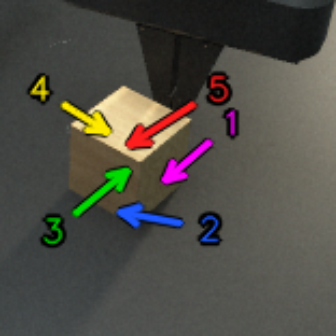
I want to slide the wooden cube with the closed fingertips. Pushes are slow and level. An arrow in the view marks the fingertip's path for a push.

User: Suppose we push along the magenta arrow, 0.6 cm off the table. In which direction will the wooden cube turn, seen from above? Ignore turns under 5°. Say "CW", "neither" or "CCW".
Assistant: CW
